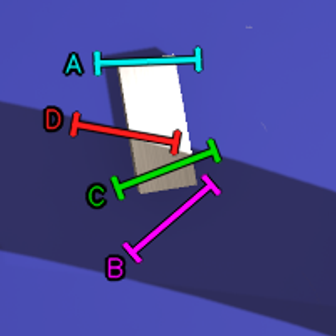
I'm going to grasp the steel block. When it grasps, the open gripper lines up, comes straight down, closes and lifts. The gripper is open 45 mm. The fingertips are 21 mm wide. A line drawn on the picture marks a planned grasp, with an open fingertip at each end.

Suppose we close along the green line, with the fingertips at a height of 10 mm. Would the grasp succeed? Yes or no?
Yes
